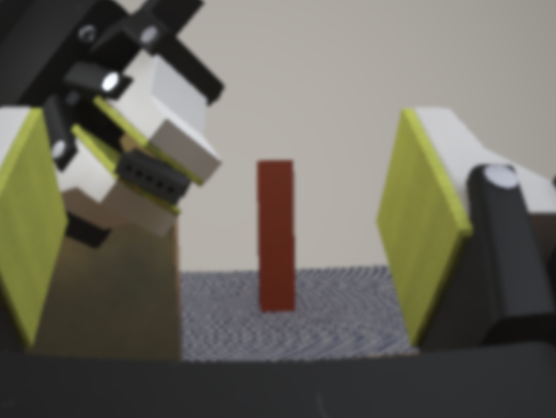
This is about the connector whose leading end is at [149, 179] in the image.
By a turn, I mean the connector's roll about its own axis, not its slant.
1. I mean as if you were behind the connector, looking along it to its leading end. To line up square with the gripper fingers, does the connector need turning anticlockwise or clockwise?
anticlockwise
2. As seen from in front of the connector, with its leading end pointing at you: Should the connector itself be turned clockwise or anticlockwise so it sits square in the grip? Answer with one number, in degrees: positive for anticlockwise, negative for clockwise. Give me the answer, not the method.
-11.1
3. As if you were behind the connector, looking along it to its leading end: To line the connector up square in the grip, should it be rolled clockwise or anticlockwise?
anticlockwise
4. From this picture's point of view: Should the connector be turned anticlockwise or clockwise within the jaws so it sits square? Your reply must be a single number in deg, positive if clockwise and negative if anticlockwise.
+11.1
